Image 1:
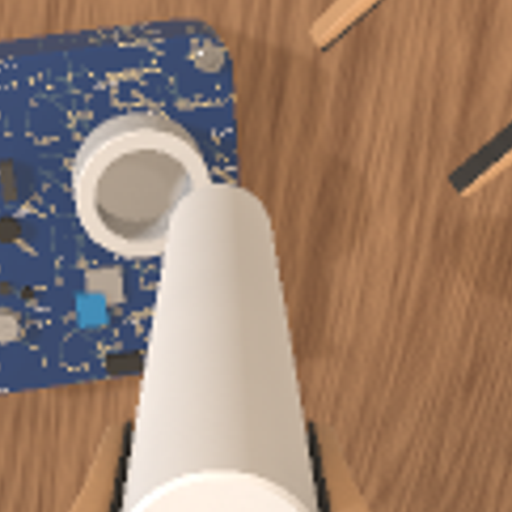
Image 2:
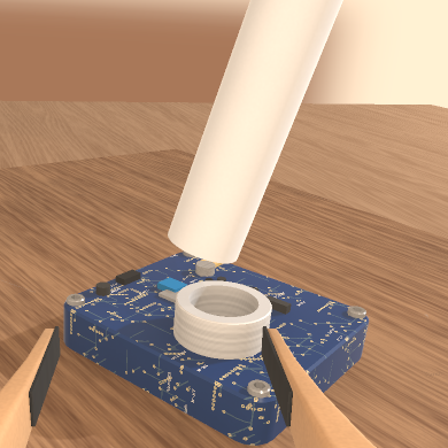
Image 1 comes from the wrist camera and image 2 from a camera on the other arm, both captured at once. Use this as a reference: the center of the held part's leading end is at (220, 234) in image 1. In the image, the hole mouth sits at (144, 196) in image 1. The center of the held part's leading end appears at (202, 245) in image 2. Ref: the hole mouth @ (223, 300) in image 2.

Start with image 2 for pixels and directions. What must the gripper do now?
Tilt the held part's rear end 15 degrees left, pivoting on its tip. Shift the held part 8 mm right and 11 mm farther from the camera. Then guide it straight in.
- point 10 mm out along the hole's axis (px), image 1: (149, 214)
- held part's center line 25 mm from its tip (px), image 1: (220, 267)
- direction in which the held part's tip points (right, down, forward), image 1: [0.00, -0.31, 0.95]
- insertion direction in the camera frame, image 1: [-0.18, -0.48, 0.86]
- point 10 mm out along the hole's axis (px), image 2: (226, 272)
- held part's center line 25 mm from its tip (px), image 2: (232, 167)
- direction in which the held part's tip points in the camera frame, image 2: [-0.31, 0.87, 0.38]
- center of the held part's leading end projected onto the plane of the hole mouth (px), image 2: (196, 312)
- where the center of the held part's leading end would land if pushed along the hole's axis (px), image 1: (202, 192)
